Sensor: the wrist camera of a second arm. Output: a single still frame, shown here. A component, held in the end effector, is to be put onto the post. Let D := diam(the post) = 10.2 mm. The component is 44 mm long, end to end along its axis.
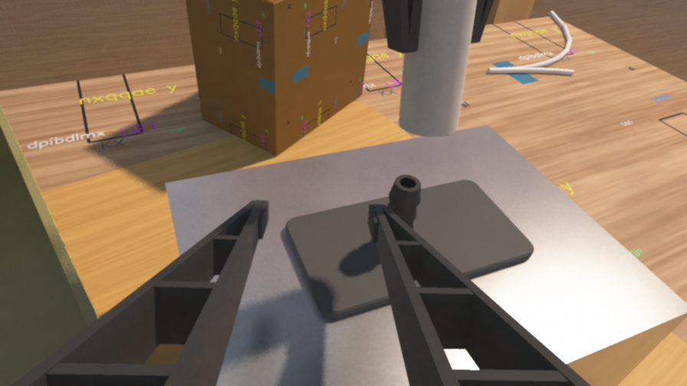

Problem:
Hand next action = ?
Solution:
Swing the component's top 6° right and 9° towards the camera, pivoting on its bottom. Move the component 1.8 mm left and 1.7 mm away from the camera. Then push it straight on.
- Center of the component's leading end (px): (427, 125)
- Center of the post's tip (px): (407, 182)
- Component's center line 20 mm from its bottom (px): (436, 51)
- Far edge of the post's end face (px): (409, 175)
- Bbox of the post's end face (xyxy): [395, 174, 420, 191]
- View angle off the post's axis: 51°
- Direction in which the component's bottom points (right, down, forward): [-0.01, 0.86, 0.51]
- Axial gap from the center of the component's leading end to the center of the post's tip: 22.2 mm
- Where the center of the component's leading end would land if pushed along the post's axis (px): (412, 187)
